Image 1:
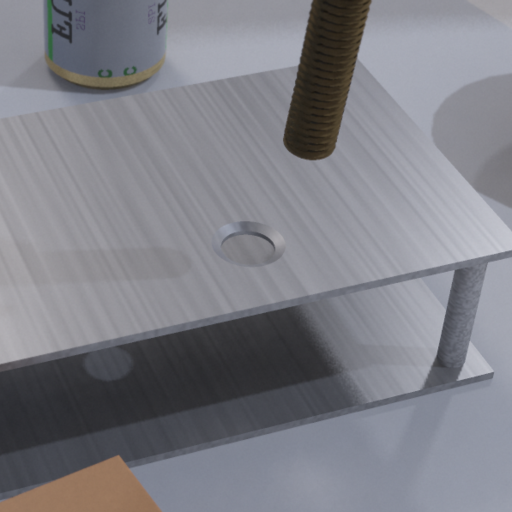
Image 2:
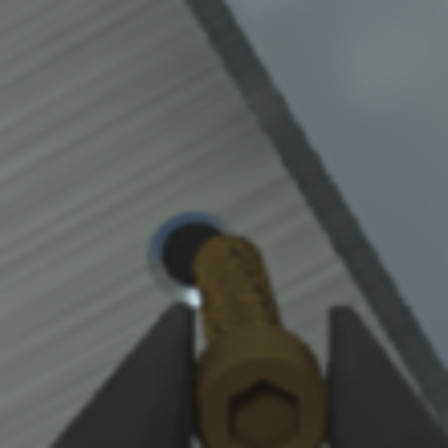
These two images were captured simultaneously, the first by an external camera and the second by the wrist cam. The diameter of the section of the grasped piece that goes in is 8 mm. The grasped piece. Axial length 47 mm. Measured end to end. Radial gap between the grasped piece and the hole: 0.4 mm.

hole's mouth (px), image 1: (248, 243)
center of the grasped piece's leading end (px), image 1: (308, 144)
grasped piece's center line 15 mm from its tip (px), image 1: (327, 62)
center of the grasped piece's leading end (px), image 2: (229, 267)
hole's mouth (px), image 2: (196, 258)
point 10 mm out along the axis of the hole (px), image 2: (193, 289)
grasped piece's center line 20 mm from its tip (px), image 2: (241, 324)
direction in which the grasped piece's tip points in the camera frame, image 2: [-0.06, -0.10, 0.99]
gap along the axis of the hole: 23 mm
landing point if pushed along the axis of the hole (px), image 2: (234, 196)
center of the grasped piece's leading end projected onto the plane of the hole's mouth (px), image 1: (293, 267)
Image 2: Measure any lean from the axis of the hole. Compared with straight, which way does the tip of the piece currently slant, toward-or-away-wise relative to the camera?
Away from the camera
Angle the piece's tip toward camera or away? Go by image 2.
toward
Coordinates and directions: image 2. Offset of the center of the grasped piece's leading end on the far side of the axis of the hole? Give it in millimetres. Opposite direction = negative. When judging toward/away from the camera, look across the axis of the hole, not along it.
-8
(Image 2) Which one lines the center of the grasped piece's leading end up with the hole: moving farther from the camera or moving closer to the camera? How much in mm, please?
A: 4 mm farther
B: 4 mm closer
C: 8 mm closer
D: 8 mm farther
D
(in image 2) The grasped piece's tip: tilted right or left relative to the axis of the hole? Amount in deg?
5° left
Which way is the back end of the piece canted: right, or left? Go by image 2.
It's canted right.
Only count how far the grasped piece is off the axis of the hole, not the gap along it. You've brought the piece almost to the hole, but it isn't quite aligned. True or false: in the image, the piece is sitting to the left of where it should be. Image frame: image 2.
False
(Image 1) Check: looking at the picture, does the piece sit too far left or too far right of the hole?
Too far right
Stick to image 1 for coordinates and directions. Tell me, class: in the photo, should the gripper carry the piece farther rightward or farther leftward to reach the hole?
It should carry it farther leftward.
